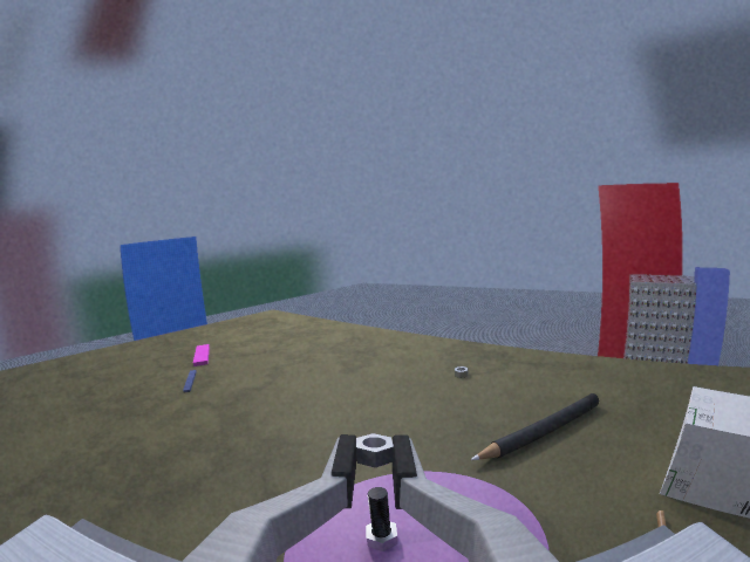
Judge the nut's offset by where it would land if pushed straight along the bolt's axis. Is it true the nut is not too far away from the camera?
No

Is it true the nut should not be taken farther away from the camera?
Yes

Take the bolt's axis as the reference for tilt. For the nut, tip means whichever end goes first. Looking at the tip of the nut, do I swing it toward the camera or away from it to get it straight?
Away

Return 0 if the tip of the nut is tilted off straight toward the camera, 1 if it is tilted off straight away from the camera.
0

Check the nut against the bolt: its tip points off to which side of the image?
Left

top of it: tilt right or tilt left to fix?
left

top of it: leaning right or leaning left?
right
